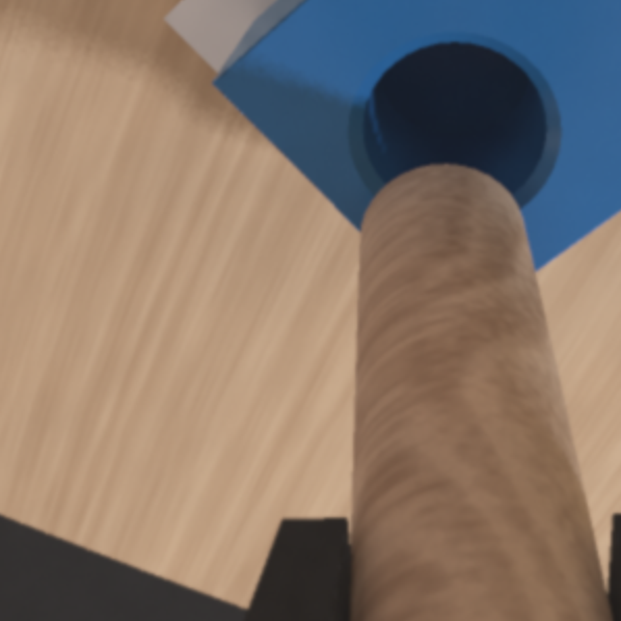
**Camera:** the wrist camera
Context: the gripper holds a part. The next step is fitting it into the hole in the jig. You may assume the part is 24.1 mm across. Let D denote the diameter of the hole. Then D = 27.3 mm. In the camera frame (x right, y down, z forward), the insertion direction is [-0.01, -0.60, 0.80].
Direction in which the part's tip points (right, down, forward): [-0.06, -0.64, 0.77]
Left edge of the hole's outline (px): (361, 134)
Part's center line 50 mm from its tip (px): (463, 450)
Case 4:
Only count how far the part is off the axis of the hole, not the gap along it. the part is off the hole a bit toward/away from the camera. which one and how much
away, 13.8 mm
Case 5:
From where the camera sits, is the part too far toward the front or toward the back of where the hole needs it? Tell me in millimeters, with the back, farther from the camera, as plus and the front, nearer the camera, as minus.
+13.8 mm
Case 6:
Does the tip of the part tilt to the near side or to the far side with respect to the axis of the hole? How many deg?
Near side, 3 degrees
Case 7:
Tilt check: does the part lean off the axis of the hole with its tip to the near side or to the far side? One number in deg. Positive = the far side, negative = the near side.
-3
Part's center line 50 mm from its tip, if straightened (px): (439, 432)
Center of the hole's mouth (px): (454, 134)
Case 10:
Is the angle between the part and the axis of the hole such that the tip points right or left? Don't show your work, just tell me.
Left
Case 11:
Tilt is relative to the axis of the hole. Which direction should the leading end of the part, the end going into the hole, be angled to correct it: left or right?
right
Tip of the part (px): (442, 239)
